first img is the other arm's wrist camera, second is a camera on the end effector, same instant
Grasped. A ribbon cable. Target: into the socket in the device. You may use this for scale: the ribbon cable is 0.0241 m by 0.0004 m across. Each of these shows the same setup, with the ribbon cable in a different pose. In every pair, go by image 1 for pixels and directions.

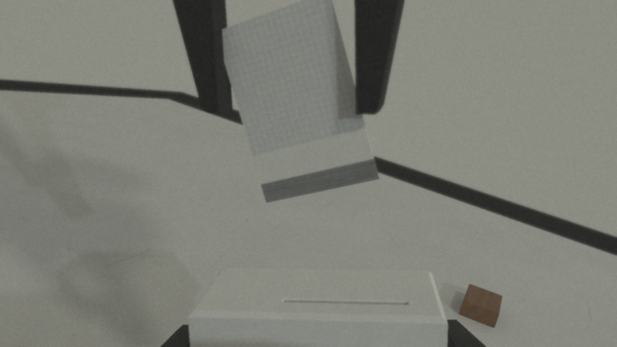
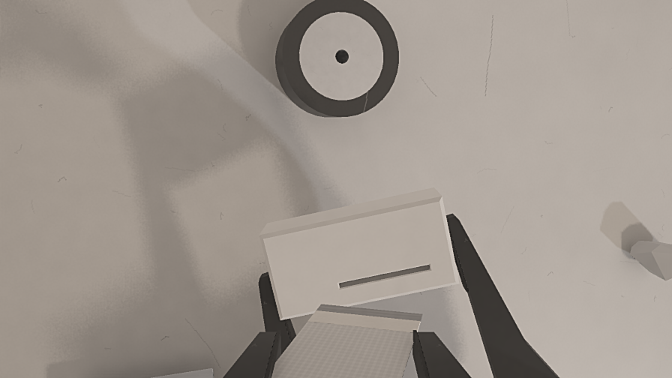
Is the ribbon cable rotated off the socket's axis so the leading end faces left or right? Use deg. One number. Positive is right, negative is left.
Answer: 14.3
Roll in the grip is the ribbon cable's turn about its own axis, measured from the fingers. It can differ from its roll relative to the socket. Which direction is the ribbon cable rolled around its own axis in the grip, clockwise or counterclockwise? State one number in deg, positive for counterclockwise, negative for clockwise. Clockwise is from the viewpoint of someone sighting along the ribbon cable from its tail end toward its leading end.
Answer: 0.3
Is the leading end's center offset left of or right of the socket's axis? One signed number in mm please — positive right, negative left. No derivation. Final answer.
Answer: -4.4
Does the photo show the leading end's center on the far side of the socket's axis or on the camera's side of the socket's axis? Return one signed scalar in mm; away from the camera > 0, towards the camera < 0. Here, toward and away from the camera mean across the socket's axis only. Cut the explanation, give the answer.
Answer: 0.7
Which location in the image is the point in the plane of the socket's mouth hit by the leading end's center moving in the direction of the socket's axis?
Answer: (323, 300)

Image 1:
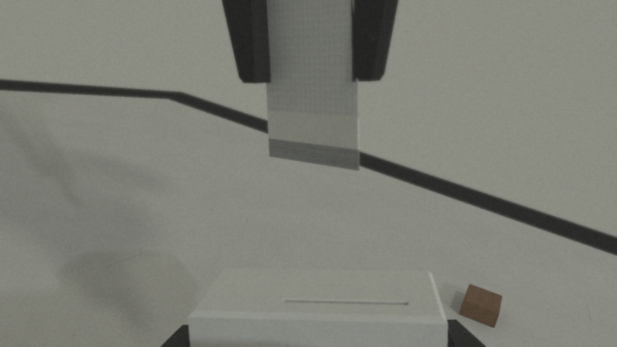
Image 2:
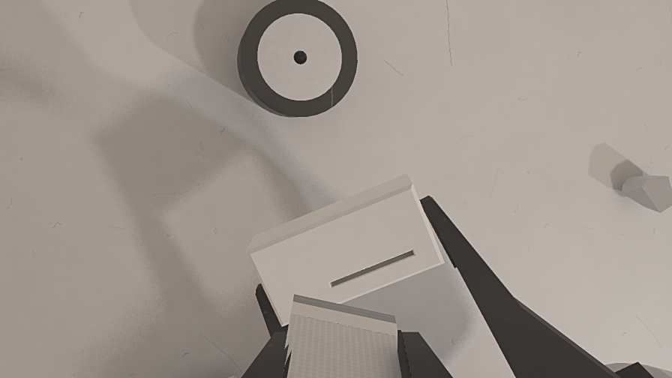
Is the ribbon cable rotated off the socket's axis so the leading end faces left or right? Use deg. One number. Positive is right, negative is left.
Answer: 0.2
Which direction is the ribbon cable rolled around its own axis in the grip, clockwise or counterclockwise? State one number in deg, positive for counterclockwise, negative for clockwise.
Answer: -13.6
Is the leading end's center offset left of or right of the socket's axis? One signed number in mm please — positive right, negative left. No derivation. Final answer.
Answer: -6.3
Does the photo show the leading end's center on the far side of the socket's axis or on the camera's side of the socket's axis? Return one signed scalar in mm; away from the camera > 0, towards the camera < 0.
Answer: 4.5
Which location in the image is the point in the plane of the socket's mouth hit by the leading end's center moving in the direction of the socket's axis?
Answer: (314, 292)
